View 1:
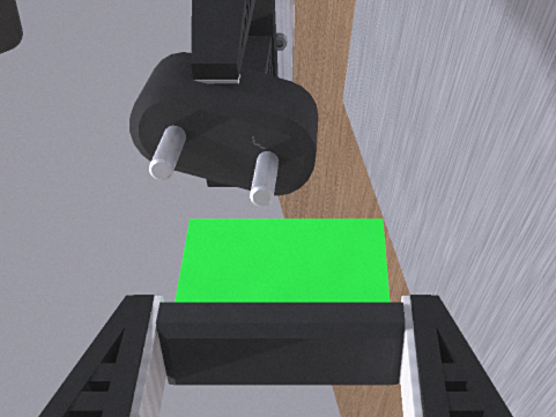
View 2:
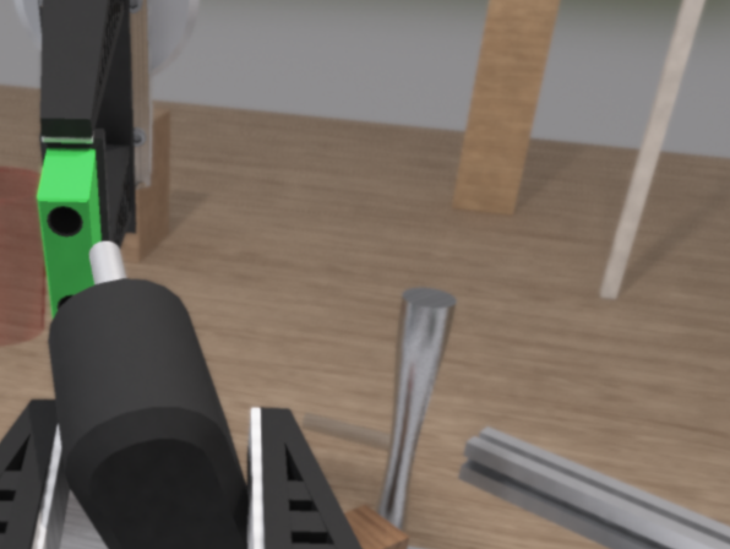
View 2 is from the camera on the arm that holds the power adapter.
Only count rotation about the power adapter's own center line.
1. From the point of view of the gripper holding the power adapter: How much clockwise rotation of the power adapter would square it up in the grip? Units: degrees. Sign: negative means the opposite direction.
16
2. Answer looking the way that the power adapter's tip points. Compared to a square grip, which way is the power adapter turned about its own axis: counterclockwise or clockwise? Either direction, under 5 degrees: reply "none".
counterclockwise
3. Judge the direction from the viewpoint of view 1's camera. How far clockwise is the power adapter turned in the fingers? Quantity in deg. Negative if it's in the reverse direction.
16
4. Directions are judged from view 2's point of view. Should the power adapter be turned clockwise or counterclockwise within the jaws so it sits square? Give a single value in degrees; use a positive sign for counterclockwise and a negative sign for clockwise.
-16
